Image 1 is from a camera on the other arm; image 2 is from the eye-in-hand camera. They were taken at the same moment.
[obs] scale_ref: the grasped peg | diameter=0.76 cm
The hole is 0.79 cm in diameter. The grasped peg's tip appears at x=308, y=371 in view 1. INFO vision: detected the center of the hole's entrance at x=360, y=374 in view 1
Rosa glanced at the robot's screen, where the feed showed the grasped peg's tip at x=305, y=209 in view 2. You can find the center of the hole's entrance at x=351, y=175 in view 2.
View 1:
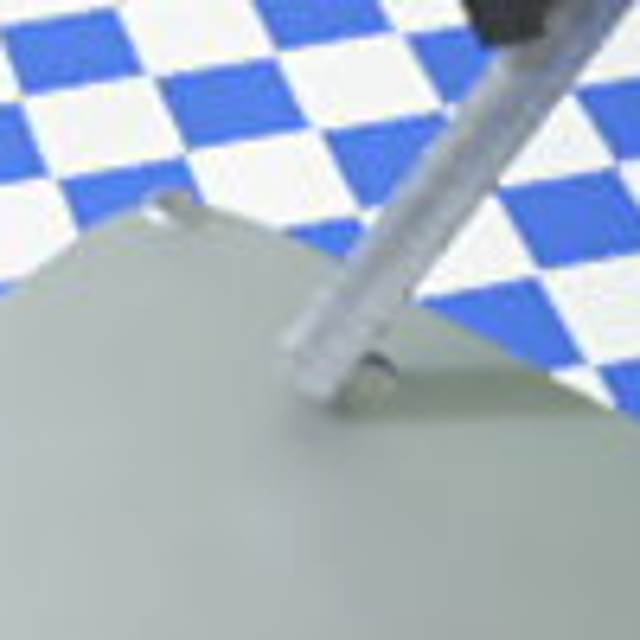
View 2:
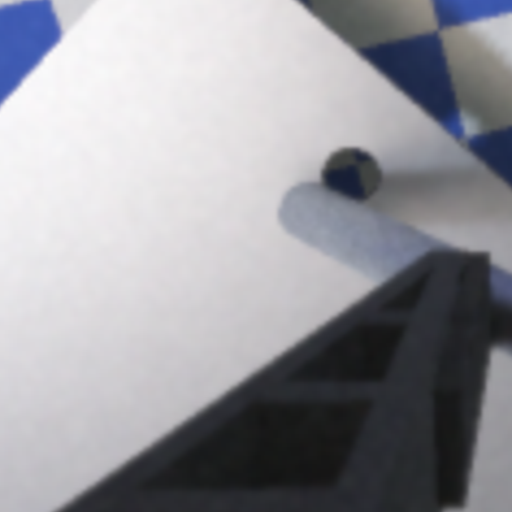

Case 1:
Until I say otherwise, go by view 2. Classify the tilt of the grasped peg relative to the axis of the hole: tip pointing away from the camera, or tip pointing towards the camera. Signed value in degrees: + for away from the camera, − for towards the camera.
+8
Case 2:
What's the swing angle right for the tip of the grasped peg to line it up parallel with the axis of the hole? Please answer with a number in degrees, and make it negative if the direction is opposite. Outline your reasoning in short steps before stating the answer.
Tip at x=305, y=209
30 mm back along its center line: x=426, y=271
If it were straight, that would be at x=286, y=298
The difference has a component of 134.9 px right
At about 9.36 px/mm, that's 134.9 / 9.36 = 14.4 mm
Its rear end leans asin(14.4 / 30) = 29° that way, so its tip points left
Final answer: +29
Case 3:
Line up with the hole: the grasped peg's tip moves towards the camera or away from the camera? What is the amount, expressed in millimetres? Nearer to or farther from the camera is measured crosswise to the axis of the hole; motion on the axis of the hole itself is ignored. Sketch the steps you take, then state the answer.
View 2: tip at x=305, y=209, hole at x=351, y=175
View 1: tip at x=308, y=371, hole at x=360, y=374
Let g be the gap along the axis, d the offset away from view 2's camera, and s the offset to the right in view 2
s ≈ -5.1 mm
In view 2 it looks 5.1 mm out along the axis: 0.29 g + 0.96 d + 0.05 s = 5.1
In view 1 it looks 0.1 mm out along the axis: 0.74 g - 0.67 d - 0.05 s = 0.1
Solving: g = 3.8 mm, d = 4.4 mm
Final answer: towards, 4.4 mm
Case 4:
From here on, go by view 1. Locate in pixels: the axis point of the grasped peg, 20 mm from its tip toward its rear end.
x=411, y=232
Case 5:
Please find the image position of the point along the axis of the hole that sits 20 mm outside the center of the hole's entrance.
x=367, y=225
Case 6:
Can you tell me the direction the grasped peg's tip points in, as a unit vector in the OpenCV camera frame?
[-0.52, 0.65, 0.56]
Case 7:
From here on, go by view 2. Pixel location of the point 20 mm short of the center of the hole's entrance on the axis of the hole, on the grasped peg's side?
x=346, y=224
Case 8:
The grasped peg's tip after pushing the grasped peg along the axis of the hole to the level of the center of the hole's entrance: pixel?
x=307, y=200
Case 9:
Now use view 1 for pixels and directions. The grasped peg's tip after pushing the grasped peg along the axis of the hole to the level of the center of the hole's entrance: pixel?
x=307, y=399
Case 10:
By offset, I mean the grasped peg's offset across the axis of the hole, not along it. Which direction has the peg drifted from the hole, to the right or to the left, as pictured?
It has drifted to the left.
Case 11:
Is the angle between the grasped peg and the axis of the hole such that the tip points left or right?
left
